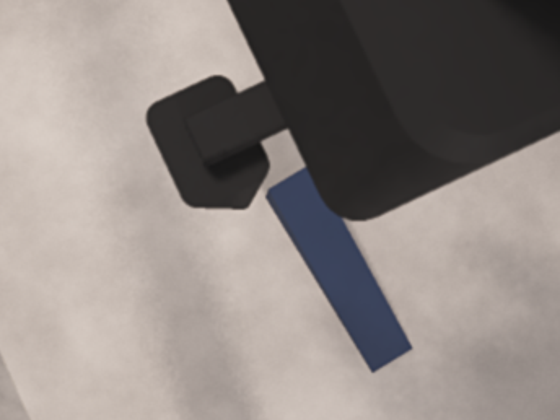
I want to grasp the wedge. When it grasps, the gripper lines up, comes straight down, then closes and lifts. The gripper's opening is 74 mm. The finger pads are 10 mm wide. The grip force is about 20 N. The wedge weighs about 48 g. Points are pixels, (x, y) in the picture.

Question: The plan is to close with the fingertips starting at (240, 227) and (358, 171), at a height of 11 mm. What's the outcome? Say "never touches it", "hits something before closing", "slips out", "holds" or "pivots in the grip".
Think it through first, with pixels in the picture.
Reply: Way in: clear.
The fingers overlap it by 17 mm from their tips.
Width at the pads: 28 mm
Once gripped, the pads press on it about 5° from head-on.
Weight: about 48 g
Center of mass: (326, 247), 31 mm horizontally from the middle of where it's gripped
The pads can hold that.
Answer: holds
